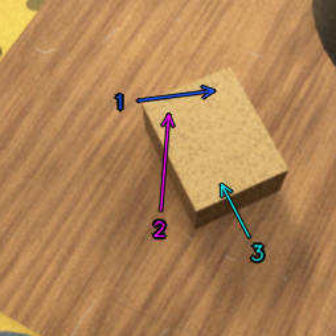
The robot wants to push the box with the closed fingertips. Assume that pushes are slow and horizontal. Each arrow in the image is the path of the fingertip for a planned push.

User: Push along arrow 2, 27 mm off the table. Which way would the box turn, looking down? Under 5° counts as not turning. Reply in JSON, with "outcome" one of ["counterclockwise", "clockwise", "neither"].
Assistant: {"outcome": "clockwise"}
